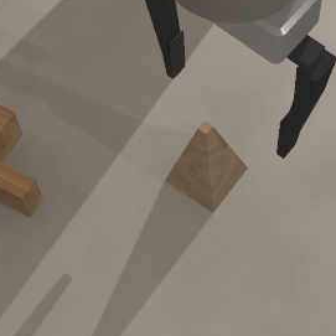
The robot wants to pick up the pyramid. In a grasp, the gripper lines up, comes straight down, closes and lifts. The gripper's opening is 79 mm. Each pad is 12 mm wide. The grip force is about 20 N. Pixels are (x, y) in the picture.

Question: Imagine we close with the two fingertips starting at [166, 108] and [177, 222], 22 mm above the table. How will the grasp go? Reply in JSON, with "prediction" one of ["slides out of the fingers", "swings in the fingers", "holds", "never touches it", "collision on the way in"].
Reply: {"prediction": "slides out of the fingers"}
